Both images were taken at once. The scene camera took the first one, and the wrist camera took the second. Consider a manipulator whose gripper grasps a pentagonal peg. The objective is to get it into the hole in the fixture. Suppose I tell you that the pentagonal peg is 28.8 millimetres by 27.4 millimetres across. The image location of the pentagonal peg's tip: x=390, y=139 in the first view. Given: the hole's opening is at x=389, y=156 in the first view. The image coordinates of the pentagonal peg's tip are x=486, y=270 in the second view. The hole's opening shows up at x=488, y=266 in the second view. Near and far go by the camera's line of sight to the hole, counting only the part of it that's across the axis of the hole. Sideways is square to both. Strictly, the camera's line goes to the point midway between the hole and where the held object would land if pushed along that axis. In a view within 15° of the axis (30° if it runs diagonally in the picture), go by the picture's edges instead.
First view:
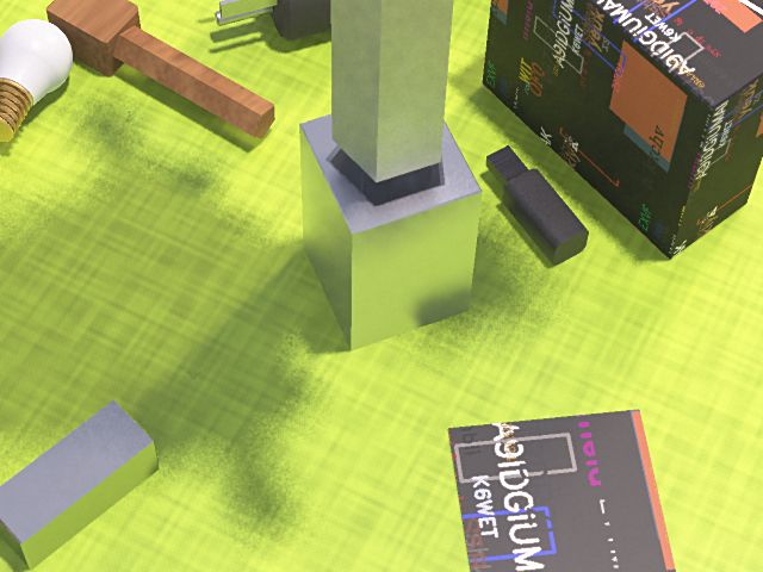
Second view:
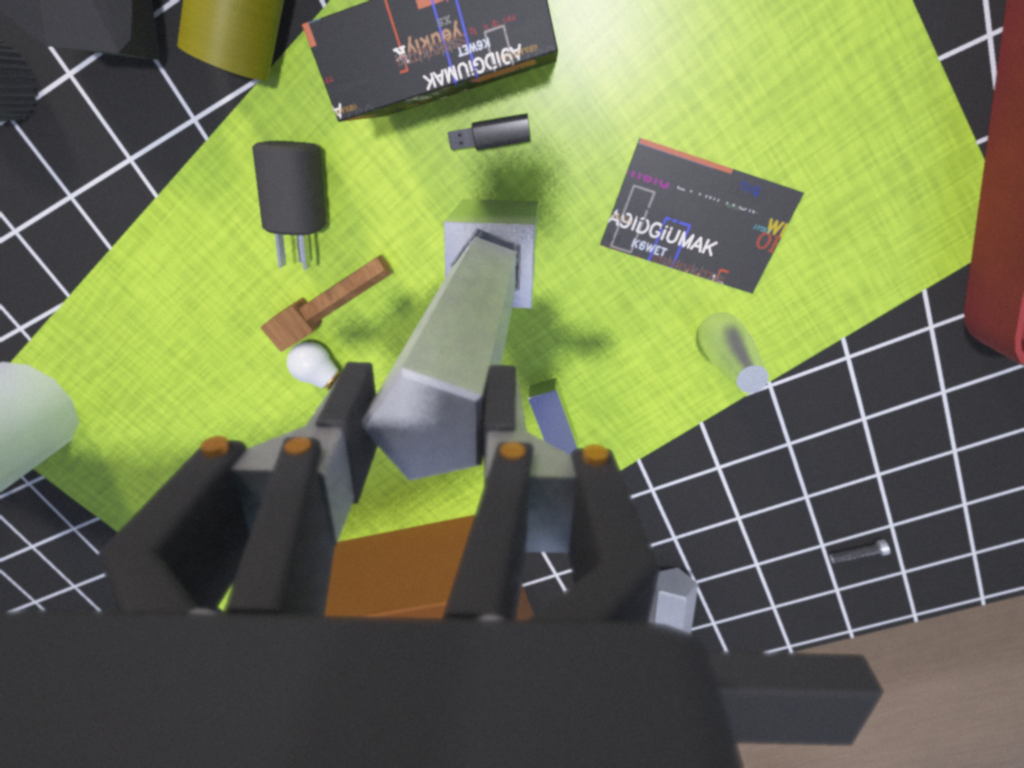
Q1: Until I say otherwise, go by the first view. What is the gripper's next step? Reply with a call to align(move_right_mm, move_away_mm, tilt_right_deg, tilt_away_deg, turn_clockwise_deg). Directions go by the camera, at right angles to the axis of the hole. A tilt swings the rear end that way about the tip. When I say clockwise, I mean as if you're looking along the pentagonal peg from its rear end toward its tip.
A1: align(0.1, -0.2, 0, 0, 0)
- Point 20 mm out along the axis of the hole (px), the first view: x=391, y=109
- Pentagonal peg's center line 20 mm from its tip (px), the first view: x=392, y=90
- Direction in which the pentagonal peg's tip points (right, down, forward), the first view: [-0.02, 0.53, 0.85]
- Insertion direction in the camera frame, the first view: [-0.02, 0.53, 0.85]
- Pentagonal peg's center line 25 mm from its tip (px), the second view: x=479, y=288
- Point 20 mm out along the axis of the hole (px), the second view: x=483, y=279
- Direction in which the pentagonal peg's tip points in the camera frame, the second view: [0.06, -0.44, 0.89]
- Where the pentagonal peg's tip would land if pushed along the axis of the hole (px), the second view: x=488, y=266
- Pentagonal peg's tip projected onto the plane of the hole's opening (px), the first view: x=389, y=155
